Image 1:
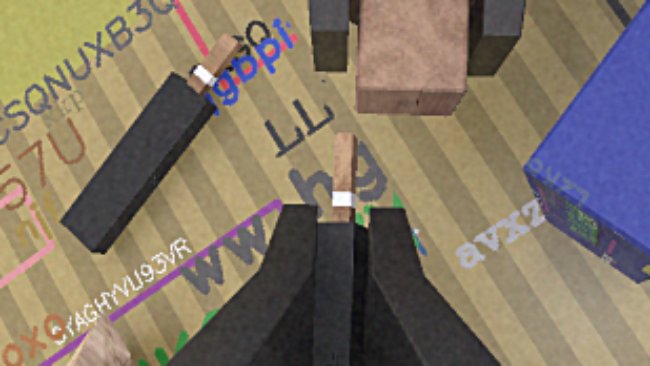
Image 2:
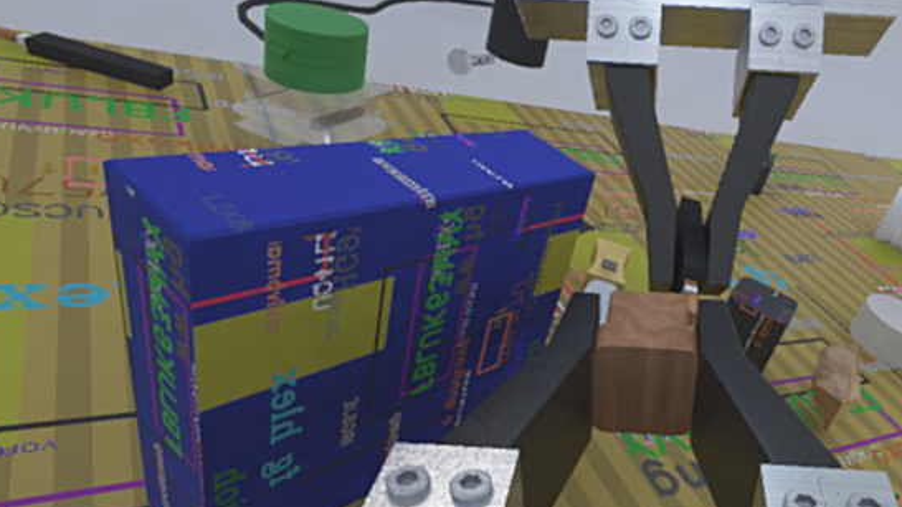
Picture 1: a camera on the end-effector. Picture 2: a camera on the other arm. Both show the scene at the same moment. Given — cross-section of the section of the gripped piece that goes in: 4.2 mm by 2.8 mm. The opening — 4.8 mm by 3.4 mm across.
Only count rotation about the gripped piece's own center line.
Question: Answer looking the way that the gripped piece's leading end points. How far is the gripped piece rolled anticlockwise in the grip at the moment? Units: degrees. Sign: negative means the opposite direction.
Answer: 13
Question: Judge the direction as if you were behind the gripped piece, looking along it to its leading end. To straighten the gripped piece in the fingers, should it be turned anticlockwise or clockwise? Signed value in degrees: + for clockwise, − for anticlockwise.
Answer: 13
